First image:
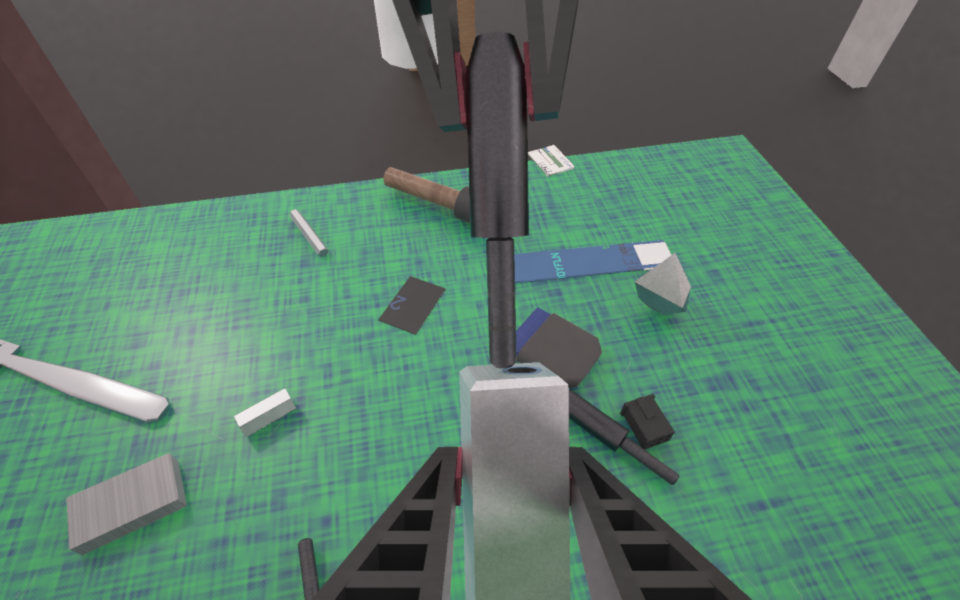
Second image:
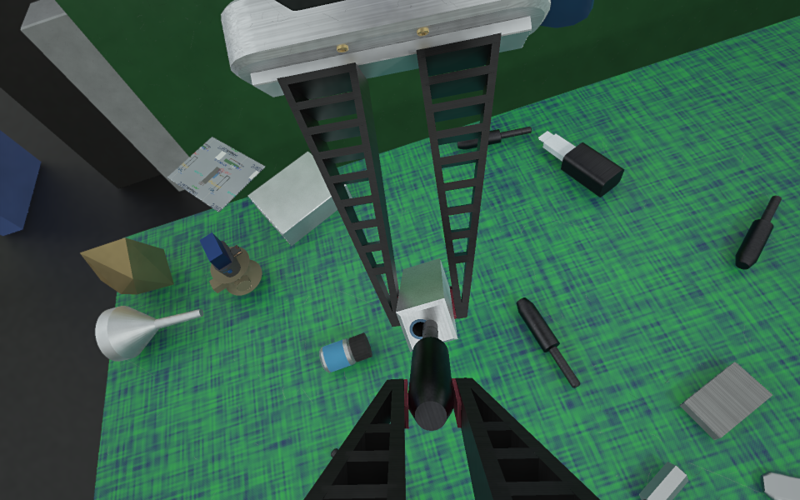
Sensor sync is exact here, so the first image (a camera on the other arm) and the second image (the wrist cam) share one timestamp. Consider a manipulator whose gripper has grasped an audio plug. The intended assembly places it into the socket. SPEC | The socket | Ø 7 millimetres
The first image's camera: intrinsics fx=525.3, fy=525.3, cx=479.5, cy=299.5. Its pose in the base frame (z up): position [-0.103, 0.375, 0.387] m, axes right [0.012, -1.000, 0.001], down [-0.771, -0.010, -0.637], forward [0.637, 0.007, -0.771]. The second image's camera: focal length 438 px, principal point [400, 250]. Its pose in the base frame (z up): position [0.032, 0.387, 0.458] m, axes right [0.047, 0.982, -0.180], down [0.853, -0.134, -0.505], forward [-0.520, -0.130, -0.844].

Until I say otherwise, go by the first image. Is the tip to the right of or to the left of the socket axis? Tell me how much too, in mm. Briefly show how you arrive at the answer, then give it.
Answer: Tip at [503, 365], socket at [522, 370]
Gap along the axis ≈ 1.5 mm
Pushed straight in, it lands at [503, 372]
Its miss has a component of 18.7 px left
Scale that way ≈ 4.28 px/mm
Offset = 18.7 / 4.28 = 4.4 mm
Answer: 4.4 mm left
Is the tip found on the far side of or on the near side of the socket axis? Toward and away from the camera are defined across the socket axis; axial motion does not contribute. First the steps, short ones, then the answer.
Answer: The first image: tip at [503, 365], socket at [522, 370]
The second image: tip at [430, 326], socket at [420, 329]
Let g be the gap along the axis, d the offset away from the first image's camera, and s the offset to the right in the first image
s ≈ -4.4 mm
In the first image it looks 1.1 mm out along the axis: 0.98 g + 0.21 d = 1.1
In the second image it looks -1.5 mm out along the axis: 0.43 g + 0.9 d + 0.12 s = -1.5
Solving: g = 1.5 mm, d = -1.8 mm
Answer: Near side
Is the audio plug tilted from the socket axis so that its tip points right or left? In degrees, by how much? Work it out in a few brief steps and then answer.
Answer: Tip at [503, 365]
50 mm back along its center line: [497, 142]
If it were straight, that would be at [498, 146]
The difference has a component of 0.7 px left
At about 4.53 px/mm, that's 0.7 / 4.53 = 0.2 mm
Its rear end leans asin(0.2 / 50) = 0° that way
Answer: 0°
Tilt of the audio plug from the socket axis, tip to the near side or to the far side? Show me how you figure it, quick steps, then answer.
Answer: Tip at [503, 365]
50 mm back along its center line: [497, 142]
If it were straight, that would be at [498, 146]
The difference has a component of 5.0 px to the near side
At about 1.0 px/mm, that's 5.0 / 1.0 = 5.0 mm
Its rear end leans asin(5.0 / 50) = 6° that way, so its tip points to the far side
Answer: Far side
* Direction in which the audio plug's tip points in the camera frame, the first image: [0.03, 0.98, 0.17]
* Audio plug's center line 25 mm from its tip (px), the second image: [430, 348]
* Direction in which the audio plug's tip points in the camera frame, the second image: [0.07, -0.16, 0.98]
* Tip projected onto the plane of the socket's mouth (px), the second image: [430, 324]
